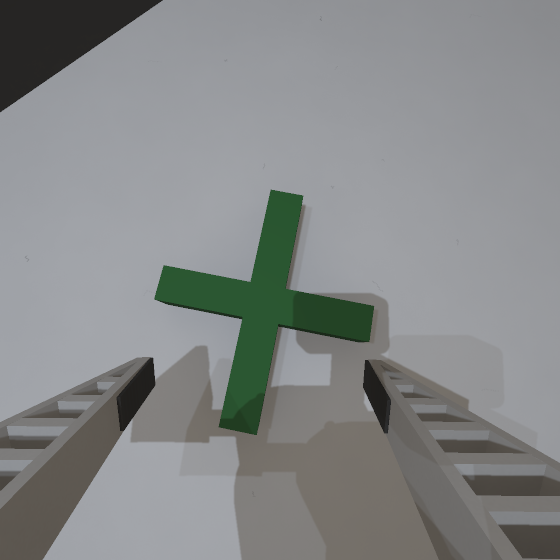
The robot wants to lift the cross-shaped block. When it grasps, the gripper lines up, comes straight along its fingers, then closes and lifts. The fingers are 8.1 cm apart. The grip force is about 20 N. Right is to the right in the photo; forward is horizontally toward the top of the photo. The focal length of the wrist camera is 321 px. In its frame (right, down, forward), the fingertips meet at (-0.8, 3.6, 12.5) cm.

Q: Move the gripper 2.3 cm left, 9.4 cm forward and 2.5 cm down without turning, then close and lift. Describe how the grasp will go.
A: The fingers miss it, and close on air.

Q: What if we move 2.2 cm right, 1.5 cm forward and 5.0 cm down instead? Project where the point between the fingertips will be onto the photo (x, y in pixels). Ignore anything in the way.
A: (304, 337)

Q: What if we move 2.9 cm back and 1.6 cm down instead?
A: (260, 442)

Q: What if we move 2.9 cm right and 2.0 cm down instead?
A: (326, 369)

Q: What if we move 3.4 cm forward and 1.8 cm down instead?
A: (262, 293)

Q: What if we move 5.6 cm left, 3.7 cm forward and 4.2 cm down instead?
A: (160, 295)

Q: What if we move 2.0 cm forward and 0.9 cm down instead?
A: (261, 323)

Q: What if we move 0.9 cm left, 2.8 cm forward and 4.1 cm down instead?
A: (247, 311)

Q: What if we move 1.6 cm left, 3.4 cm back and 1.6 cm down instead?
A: (221, 454)
